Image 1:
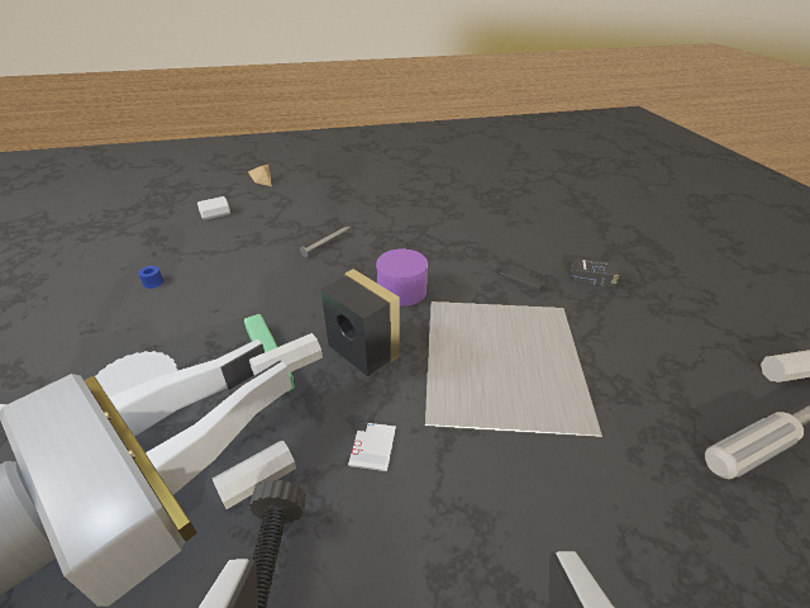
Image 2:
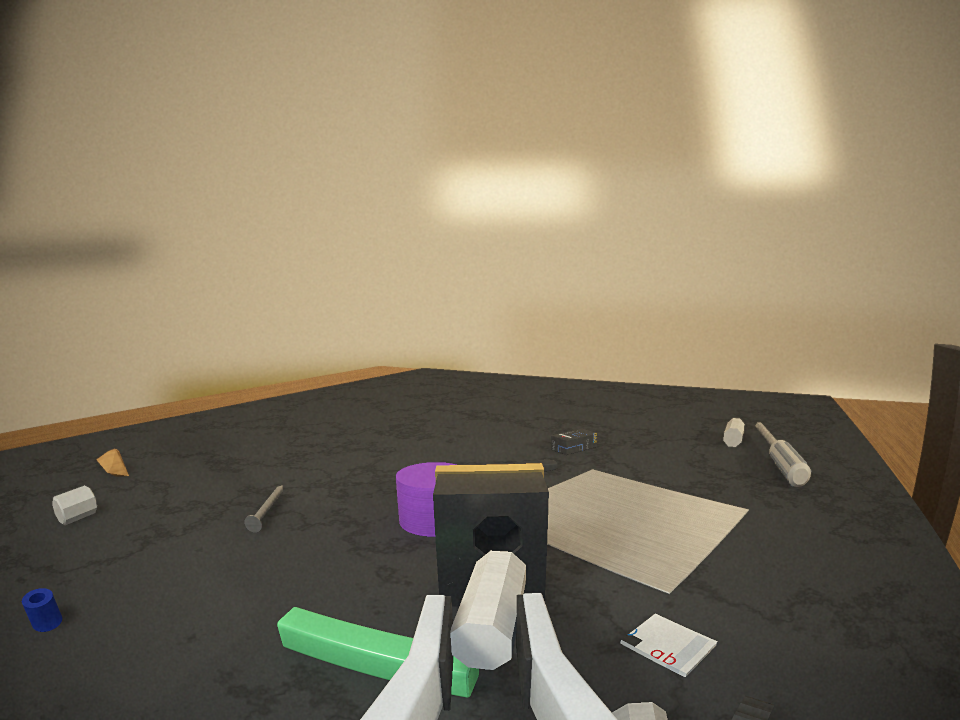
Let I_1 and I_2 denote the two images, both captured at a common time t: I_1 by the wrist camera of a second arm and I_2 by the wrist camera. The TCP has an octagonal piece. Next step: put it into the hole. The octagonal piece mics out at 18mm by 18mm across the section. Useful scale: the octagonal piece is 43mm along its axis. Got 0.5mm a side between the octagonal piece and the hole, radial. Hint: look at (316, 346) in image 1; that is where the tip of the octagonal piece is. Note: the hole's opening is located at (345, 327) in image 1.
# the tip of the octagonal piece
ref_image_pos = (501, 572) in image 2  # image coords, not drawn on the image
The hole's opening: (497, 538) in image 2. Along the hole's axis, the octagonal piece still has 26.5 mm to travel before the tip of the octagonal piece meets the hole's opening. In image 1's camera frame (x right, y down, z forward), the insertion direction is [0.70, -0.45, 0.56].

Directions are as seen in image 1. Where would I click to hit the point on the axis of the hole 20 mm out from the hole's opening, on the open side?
(323, 341)

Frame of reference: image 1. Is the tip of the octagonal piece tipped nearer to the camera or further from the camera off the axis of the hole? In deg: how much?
Nearer, 7 degrees

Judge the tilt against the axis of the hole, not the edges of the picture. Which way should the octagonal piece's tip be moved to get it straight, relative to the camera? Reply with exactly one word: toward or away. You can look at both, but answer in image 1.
away

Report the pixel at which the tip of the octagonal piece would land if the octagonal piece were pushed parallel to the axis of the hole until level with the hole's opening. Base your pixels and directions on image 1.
(346, 327)

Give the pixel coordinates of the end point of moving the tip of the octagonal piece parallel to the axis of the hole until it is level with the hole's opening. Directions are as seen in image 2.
(498, 538)

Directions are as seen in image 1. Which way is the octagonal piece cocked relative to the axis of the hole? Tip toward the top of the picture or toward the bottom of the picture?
Down

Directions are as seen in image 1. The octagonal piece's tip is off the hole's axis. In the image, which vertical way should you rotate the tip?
Up
